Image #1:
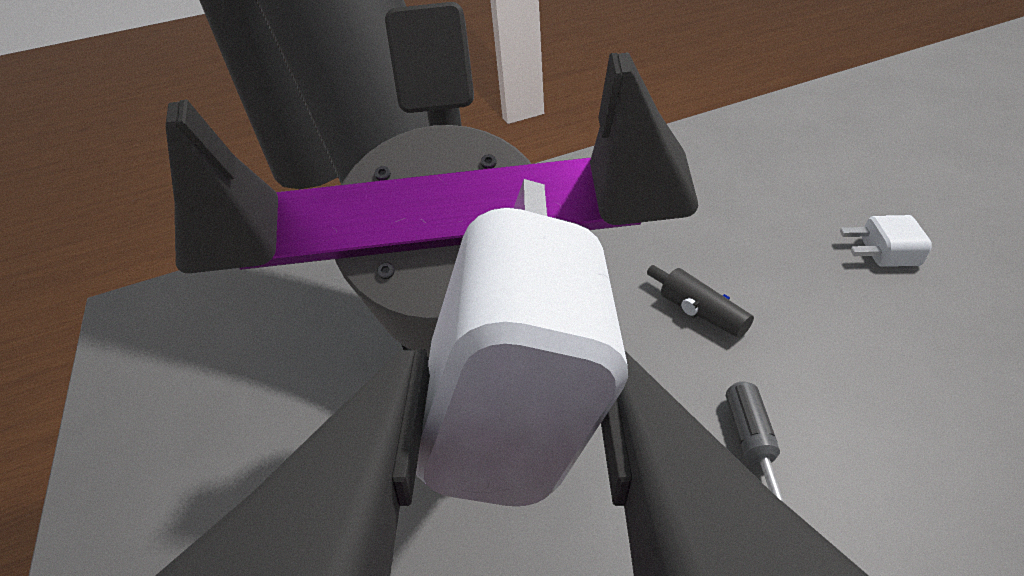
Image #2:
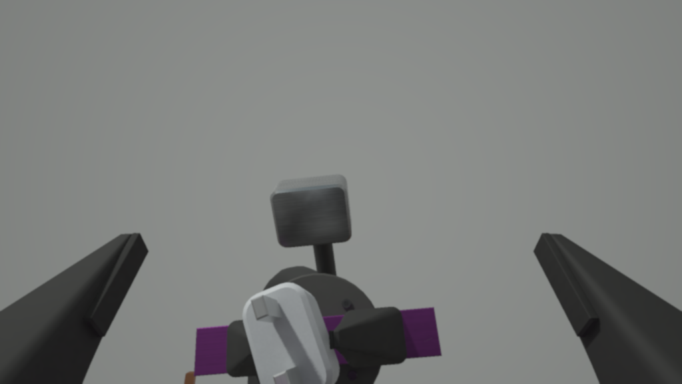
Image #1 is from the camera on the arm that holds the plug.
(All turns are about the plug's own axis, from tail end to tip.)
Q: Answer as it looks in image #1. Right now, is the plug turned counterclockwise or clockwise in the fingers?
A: clockwise
